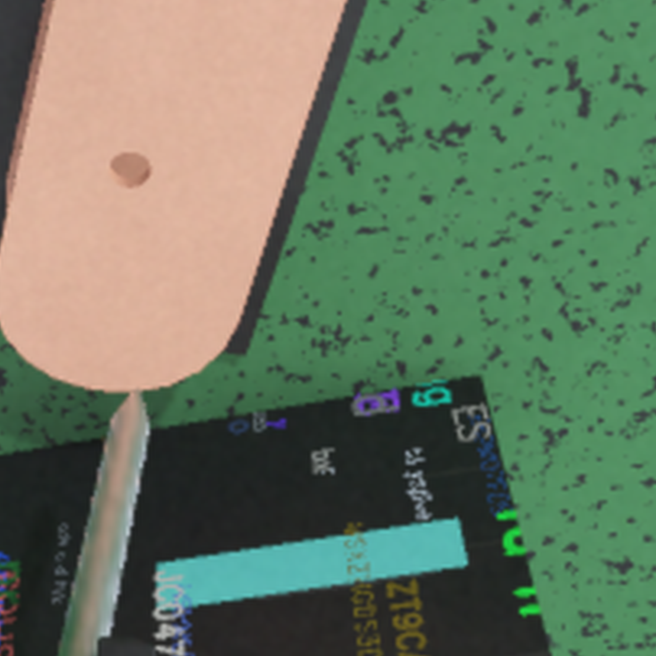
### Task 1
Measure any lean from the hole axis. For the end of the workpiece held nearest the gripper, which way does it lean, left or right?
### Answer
left
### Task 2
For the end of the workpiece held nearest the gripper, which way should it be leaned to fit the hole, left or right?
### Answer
right
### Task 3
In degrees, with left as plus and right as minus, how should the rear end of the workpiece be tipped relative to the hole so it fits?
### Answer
-6.9°
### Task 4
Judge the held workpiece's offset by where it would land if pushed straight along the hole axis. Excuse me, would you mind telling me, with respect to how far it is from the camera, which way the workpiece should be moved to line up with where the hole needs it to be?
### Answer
Nearer the camera
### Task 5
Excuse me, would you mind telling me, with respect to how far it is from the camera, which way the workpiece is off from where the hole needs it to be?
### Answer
Too far from the camera
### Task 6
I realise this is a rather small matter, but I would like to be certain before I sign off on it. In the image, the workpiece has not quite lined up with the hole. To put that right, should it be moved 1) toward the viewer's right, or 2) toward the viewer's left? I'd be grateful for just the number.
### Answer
2
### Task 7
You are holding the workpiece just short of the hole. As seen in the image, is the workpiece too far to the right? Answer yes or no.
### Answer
Yes
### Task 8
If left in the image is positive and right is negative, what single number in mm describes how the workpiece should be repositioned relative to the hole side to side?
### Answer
+1.2 mm
